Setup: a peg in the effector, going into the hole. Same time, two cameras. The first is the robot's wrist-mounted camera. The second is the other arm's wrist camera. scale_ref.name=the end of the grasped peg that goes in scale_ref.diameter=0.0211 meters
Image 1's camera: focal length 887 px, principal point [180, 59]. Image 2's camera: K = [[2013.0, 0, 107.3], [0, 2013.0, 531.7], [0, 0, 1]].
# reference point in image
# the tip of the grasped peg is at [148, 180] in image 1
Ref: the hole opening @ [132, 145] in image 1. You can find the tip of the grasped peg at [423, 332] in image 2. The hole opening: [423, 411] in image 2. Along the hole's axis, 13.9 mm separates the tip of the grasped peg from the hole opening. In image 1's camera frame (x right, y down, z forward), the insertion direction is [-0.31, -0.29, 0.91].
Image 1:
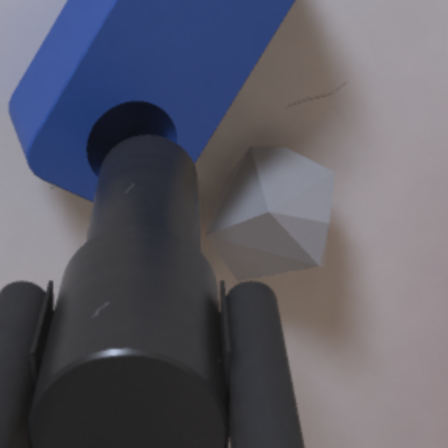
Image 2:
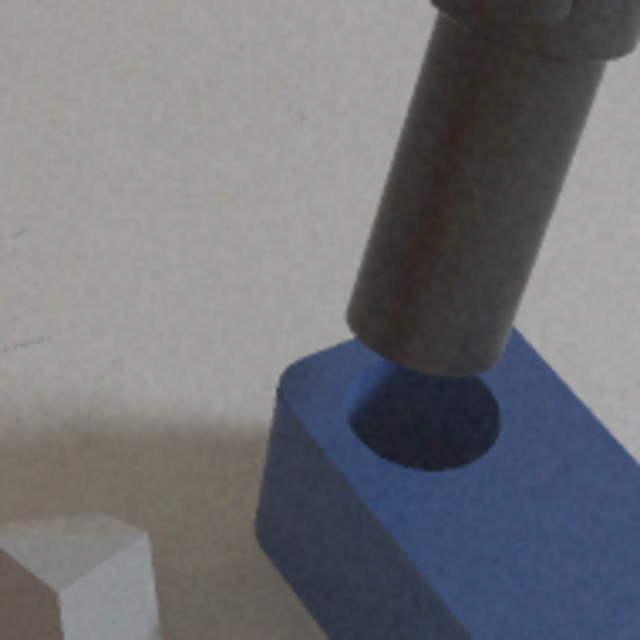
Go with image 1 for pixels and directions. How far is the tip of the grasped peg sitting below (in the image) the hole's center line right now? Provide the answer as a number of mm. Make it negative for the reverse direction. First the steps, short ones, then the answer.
Leading end at [148, 180], hole at [132, 145]
Gap along the axis ≈ 13.9 mm
Pushed straight in, it lands at [131, 155]
Its miss has a component of 10.5 px down in the image
Scale that way ≈ 4.07 px/mm
Offset = 10.5 / 4.07 = 2.6 mm
Final answer: +2.6
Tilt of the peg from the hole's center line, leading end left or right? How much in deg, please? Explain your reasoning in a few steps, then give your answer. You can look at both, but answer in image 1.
Leading end at [148, 180]
50 mm back along its center line: [137, 315]
If it were straight, that would be at [233, 308]
The difference has a component of 92.1 px left
At about 6.03 px/mm, that's 92.1 / 6.03 = 15.3 mm
Its rear end leans asin(15.3 / 50) = 18° that way, so its leading end points right
Final answer: right, 18 degrees
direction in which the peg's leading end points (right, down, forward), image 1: [0.00, -0.30, 0.96]
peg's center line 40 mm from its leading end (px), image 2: [518, 47]
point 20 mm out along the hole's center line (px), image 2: [449, 307]
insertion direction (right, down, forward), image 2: [-0.05, 0.62, 0.79]
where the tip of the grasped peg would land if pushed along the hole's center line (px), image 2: [406, 403]
